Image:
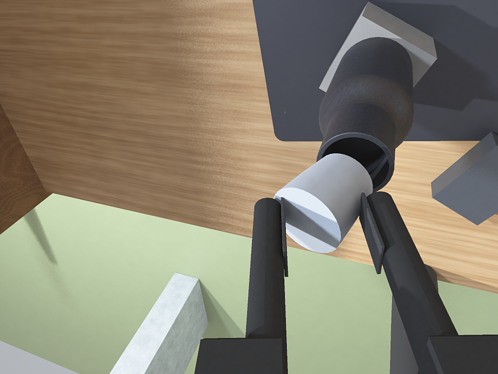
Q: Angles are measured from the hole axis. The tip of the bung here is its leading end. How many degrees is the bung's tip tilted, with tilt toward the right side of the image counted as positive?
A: 21°

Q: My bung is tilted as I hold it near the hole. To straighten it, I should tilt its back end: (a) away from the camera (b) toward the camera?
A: b

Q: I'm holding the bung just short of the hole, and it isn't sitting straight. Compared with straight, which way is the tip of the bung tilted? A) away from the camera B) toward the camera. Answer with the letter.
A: B

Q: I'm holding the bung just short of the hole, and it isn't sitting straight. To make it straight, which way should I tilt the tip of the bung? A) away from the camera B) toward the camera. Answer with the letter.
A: A

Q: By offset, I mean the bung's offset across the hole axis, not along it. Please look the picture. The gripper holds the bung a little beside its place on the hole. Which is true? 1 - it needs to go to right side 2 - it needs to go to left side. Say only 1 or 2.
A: 1

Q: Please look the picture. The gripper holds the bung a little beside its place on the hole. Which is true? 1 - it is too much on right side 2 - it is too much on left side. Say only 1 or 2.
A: 2
